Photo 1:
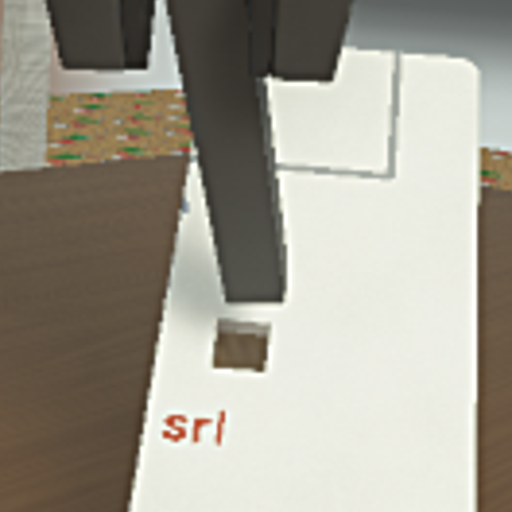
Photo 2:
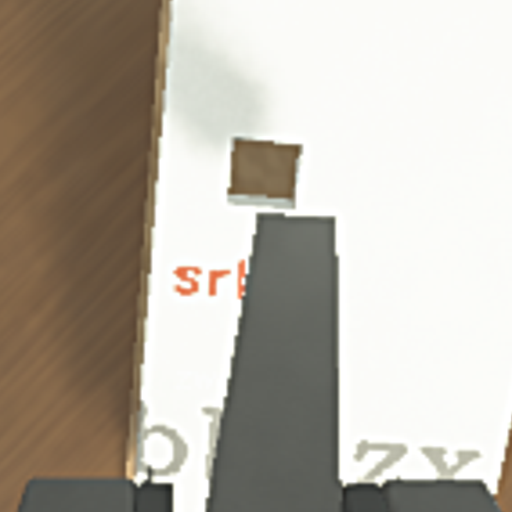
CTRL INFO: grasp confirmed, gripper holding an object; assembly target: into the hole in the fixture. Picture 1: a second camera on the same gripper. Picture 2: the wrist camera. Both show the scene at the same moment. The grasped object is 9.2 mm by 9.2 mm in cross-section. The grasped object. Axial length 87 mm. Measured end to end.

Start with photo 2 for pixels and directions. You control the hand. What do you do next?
Swing the object's rear end 5 degrees right, pivoting on its leading end. Turn it 4 degrees clockwise, as seen from its rear end. Shift the object 2.5 mm left and 1.7 mm closer to the camera. Then push it straight in.
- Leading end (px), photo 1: (257, 278)
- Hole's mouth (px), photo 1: (240, 344)
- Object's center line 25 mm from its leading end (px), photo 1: (241, 182)
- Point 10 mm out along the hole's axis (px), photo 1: (240, 316)
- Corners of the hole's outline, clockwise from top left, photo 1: (217, 318), (271, 323), (265, 372), (210, 366)
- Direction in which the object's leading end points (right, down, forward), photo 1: [0.07, 0.59, 0.80]
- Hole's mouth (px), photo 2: (264, 174)
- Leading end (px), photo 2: (295, 251)
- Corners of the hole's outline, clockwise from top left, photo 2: (233, 138), (303, 144), (294, 210), (226, 204)
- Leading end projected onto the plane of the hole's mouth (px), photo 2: (284, 184)
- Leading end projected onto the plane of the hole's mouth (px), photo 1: (256, 351)
